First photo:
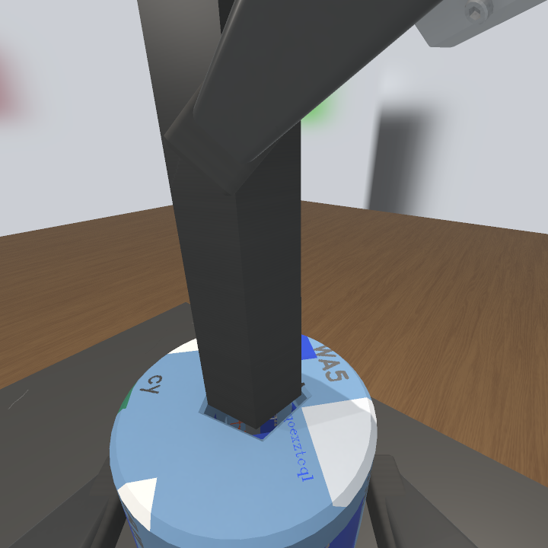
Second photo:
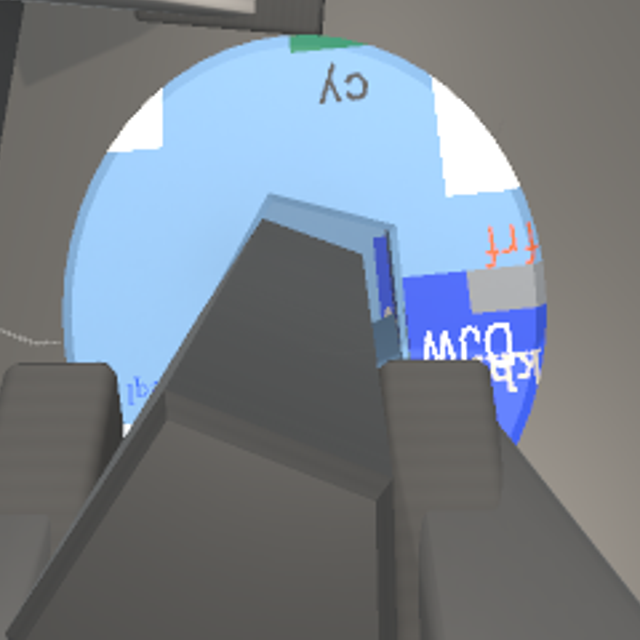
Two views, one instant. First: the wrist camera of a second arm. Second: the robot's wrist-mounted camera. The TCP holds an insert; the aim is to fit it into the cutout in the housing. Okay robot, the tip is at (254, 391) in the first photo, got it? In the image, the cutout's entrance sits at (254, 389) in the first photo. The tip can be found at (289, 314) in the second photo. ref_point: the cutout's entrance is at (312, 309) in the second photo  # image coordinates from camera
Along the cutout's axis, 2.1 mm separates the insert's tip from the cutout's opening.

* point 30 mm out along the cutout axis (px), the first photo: (250, 271)
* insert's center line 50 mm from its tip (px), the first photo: (233, 145)
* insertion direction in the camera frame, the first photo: [0.00, 0.91, 0.40]
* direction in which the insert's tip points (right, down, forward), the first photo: [0.04, 0.92, 0.40]
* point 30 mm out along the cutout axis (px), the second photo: (301, 392)
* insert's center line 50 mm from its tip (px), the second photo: (257, 465)
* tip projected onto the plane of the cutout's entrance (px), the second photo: (290, 309)
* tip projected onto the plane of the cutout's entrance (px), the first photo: (255, 398)
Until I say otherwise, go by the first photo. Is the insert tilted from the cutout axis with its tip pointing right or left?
right
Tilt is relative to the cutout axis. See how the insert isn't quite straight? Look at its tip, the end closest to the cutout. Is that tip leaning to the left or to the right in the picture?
Right
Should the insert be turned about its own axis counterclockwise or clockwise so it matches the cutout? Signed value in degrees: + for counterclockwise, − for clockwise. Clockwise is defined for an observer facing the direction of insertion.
+5
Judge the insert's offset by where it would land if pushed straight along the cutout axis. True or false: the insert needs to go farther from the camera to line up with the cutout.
True
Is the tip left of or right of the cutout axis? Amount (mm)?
0.0 mm
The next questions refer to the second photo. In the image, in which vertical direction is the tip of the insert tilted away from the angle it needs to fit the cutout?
Down
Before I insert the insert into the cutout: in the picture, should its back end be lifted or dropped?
Dropped
